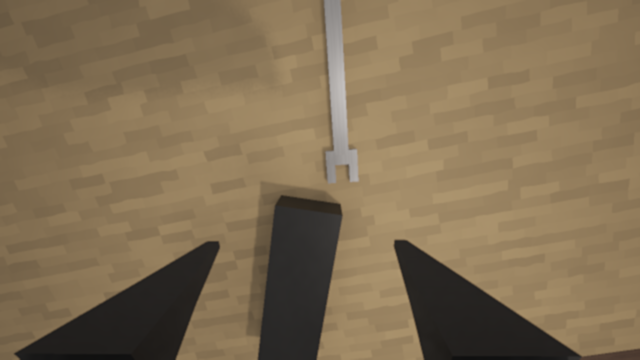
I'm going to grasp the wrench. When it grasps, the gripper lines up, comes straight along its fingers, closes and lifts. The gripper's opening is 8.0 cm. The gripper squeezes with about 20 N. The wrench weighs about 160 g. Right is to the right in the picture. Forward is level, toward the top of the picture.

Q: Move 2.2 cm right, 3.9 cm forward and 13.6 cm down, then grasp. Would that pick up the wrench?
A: Yes
